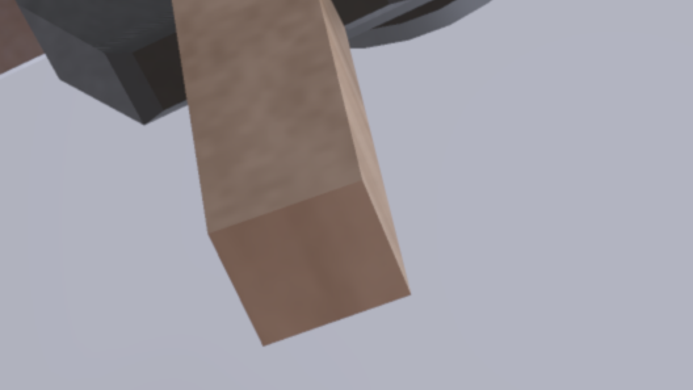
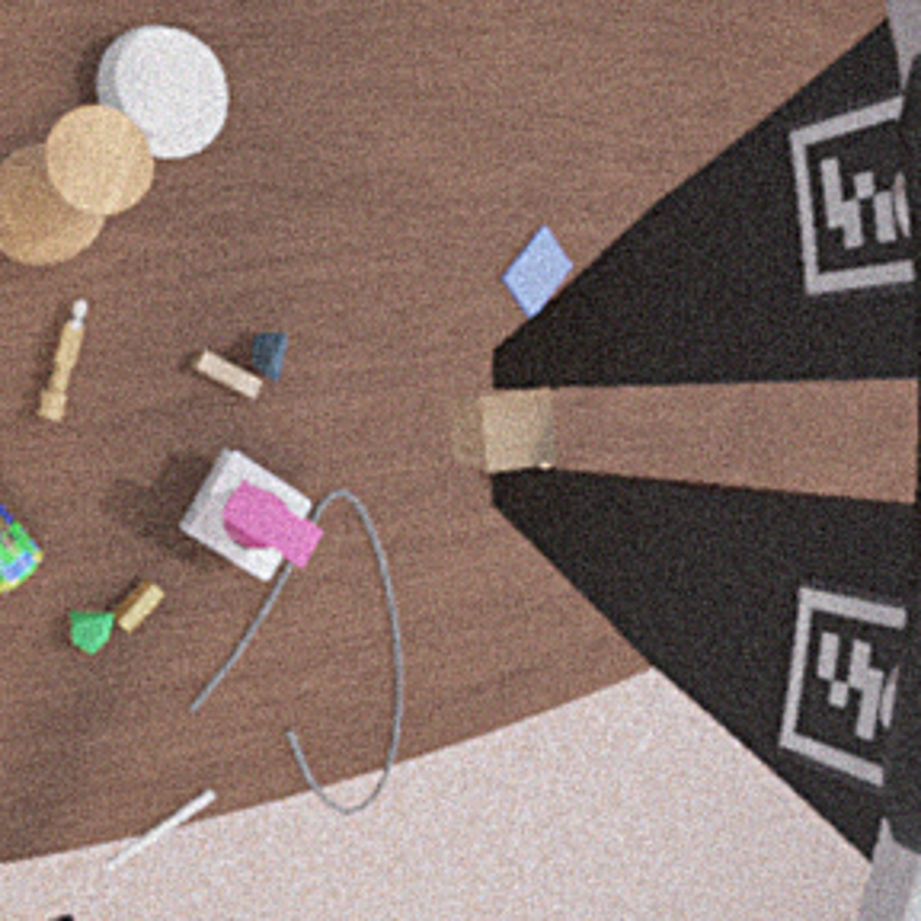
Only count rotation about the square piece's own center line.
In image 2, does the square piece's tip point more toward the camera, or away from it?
away
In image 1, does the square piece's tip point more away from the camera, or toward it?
toward
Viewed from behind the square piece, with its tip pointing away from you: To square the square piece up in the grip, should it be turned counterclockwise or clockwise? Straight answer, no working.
clockwise
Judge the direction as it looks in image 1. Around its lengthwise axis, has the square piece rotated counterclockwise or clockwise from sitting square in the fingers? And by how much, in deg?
7 degrees clockwise
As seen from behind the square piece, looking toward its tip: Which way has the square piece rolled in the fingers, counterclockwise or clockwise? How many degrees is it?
7 degrees counterclockwise
